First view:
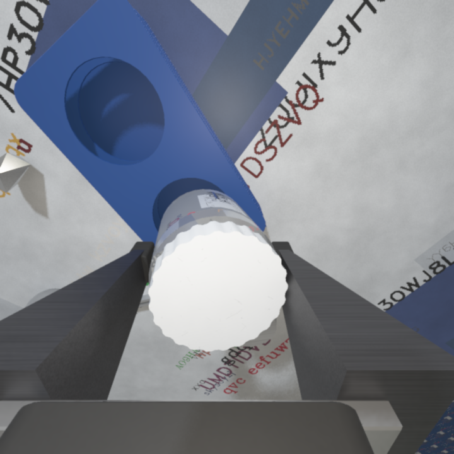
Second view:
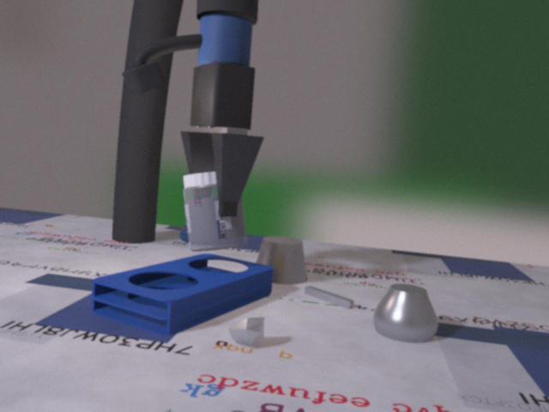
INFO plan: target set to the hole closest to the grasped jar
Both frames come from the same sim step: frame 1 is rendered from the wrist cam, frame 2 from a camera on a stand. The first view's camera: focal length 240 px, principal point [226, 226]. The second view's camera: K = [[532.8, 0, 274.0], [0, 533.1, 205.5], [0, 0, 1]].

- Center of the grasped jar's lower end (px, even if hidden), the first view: [204, 231]
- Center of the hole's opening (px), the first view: [193, 217]
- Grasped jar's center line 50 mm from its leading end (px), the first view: [213, 265]
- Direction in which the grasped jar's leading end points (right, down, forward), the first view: [-0.18, -0.33, 0.93]
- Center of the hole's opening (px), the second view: [218, 265]
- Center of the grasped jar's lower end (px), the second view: [218, 247]
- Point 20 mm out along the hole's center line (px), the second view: [219, 246]
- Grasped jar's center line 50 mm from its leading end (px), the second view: [213, 199]
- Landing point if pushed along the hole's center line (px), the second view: [217, 263]
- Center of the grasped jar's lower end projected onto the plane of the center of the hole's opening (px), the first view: [206, 221]

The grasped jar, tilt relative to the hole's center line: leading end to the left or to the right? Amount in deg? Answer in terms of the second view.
Right, 10°

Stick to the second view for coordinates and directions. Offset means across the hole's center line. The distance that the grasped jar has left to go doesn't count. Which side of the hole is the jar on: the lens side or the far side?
the far side

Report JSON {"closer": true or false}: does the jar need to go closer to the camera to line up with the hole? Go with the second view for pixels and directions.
{"closer": true}

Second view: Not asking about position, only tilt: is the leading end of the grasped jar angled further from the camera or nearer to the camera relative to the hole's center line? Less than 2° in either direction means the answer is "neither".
Nearer

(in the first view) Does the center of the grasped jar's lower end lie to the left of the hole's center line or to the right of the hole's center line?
Right
